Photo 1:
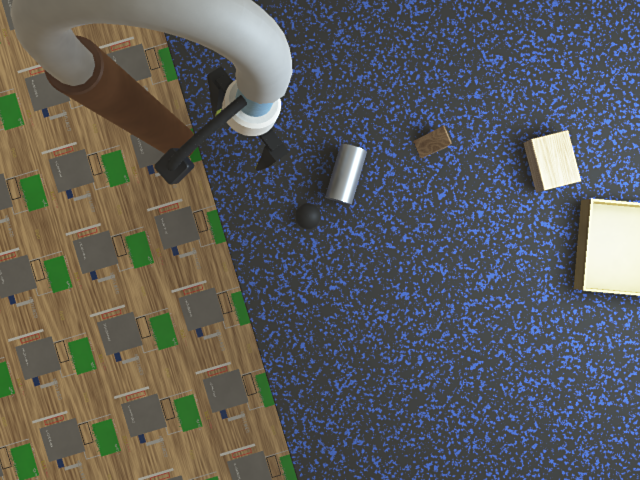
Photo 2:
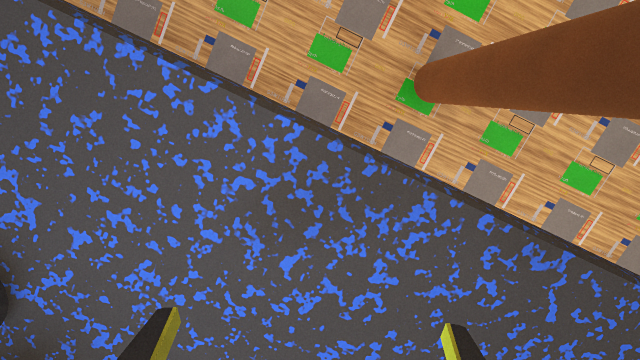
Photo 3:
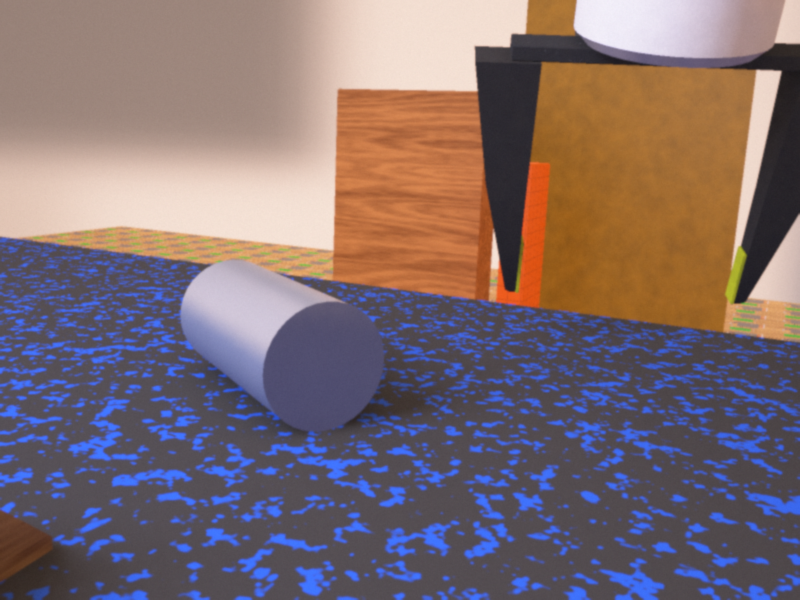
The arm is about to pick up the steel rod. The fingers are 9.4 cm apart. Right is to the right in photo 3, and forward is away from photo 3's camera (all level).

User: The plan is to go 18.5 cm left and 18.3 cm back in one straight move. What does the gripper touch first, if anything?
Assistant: The steel rod
